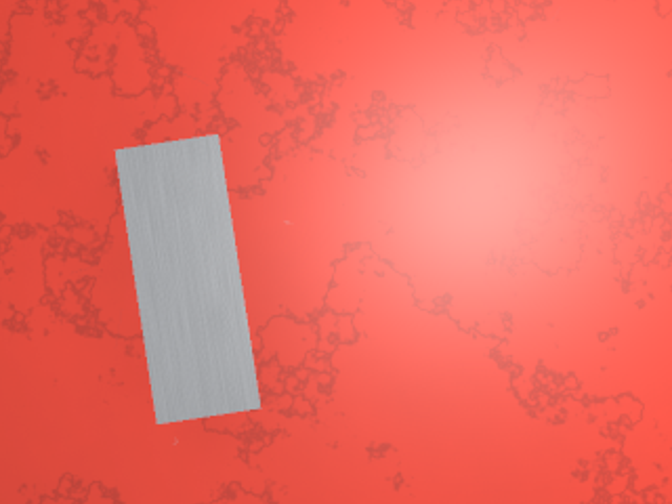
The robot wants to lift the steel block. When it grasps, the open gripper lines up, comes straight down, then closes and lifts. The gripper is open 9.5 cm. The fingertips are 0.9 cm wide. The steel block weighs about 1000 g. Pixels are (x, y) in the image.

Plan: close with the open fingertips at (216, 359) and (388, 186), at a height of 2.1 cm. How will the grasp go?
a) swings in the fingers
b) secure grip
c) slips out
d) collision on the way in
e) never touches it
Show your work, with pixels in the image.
Way in: a finger hits the steel block at (222, 370).
Answer: d
